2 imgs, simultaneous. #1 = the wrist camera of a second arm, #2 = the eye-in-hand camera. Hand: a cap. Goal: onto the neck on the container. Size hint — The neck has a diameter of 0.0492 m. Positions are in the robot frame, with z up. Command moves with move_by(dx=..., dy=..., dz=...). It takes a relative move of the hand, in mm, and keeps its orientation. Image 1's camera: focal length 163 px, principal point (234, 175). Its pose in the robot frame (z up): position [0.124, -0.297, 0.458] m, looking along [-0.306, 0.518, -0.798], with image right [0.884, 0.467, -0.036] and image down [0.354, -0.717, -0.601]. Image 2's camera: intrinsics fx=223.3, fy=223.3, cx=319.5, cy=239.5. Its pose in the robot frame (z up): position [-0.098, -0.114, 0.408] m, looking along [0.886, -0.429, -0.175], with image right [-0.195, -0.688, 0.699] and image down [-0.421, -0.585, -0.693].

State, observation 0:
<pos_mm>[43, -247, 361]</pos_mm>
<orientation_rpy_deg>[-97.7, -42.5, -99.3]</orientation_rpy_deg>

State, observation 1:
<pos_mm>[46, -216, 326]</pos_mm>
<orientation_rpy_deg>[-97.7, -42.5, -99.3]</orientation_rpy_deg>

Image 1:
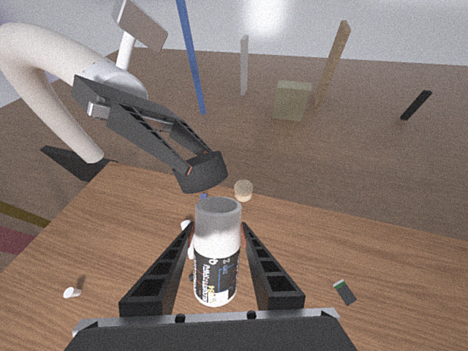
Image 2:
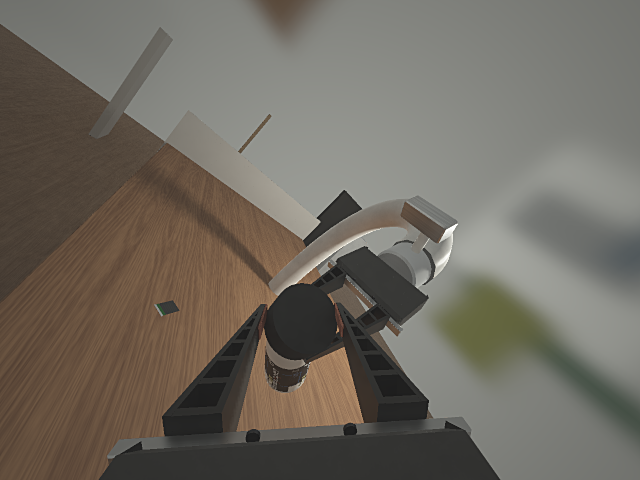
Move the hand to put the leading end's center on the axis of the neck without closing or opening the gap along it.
move_by(dx=19, dy=0, dz=6)
